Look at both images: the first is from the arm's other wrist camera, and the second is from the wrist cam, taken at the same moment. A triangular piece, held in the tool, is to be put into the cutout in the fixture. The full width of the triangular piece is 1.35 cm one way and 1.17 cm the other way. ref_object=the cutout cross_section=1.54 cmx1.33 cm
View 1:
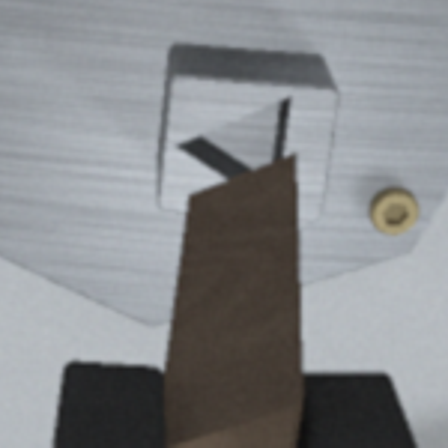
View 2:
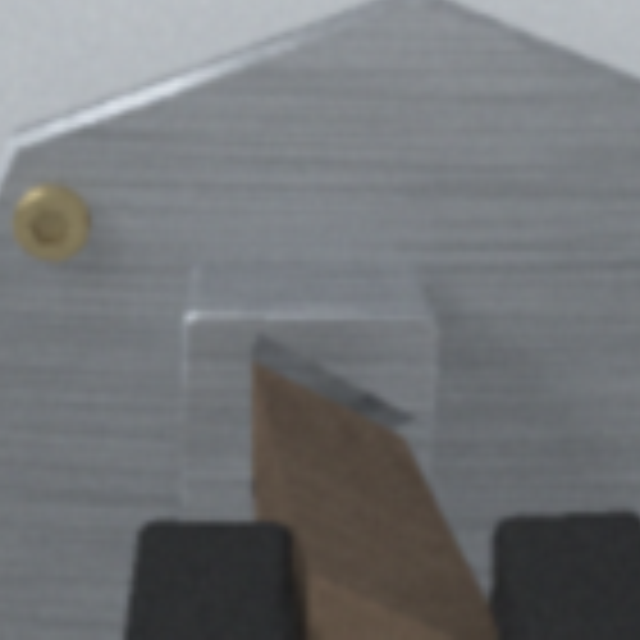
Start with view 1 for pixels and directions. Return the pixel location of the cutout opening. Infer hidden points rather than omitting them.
(247, 151)
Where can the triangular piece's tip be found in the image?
(256, 198)
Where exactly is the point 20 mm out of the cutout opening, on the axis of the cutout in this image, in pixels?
(260, 220)
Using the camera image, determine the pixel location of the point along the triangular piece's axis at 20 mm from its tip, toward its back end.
(253, 293)
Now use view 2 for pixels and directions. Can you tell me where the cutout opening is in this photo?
(307, 417)
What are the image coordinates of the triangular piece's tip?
(302, 438)
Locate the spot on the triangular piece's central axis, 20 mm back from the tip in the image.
(331, 526)
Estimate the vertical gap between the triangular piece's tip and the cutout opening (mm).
9.3
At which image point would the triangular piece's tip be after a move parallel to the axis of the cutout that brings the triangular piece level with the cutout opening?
(301, 393)
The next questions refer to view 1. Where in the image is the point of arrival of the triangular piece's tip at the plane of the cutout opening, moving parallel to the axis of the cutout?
(250, 167)
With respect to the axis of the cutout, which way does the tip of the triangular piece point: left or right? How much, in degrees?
6° right
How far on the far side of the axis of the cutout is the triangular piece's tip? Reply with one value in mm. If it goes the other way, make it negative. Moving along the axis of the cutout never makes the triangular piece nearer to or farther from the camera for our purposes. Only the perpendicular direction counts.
2.2
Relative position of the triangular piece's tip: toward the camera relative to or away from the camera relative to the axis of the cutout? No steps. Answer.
Away
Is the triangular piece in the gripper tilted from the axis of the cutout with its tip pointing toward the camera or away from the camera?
Toward
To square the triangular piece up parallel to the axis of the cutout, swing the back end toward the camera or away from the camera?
Toward
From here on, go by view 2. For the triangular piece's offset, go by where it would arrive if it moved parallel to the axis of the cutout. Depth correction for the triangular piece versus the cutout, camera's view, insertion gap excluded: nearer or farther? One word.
farther
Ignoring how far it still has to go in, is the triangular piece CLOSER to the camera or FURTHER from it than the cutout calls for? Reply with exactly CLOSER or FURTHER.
CLOSER
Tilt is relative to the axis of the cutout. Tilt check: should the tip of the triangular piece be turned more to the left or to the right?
right
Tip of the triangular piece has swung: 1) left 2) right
1
